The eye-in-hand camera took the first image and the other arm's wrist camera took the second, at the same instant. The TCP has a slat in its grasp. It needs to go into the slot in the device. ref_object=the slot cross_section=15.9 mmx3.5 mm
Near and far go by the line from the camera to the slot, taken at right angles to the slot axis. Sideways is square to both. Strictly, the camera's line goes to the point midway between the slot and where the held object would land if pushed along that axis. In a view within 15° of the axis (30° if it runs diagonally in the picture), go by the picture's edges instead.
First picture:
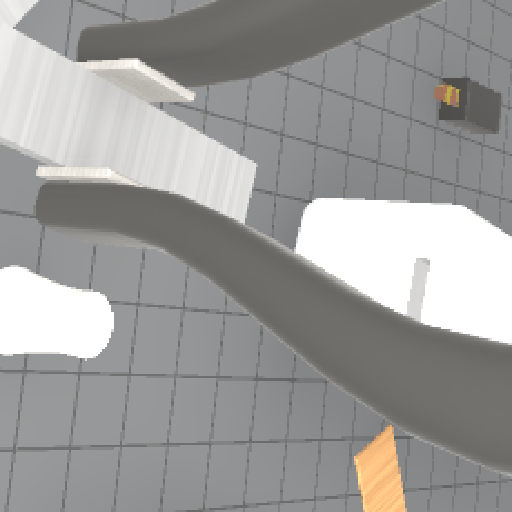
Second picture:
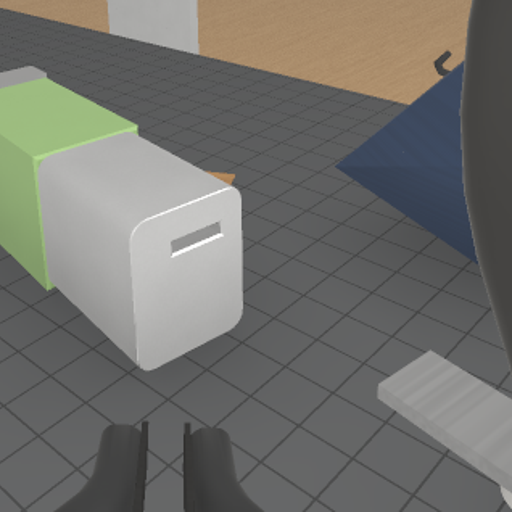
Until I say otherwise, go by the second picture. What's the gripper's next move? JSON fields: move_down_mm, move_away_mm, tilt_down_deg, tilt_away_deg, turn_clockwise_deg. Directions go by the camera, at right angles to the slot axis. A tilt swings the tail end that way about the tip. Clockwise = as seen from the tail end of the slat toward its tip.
{"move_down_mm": 0.0, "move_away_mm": 0.0, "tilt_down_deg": 0, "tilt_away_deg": 0, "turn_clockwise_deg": 0}
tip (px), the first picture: (241, 205)
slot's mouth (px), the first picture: (415, 292)
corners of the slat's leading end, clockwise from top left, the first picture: (243, 164), (257, 164), (239, 247), (225, 245)
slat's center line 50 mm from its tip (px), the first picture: (48, 107)
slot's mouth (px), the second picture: (198, 238)
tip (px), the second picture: (403, 372)
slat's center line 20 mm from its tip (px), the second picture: (498, 435)
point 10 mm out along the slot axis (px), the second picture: (222, 254)
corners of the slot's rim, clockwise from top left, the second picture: (173, 242), (221, 222), (221, 234), (173, 254)
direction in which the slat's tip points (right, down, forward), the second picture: [-0.58, -0.24, 0.78]
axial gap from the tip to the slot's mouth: 65.0 mm
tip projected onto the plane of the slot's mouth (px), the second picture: (198, 238)
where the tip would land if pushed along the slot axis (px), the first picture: (415, 292)
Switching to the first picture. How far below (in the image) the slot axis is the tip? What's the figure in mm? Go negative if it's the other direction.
0.0
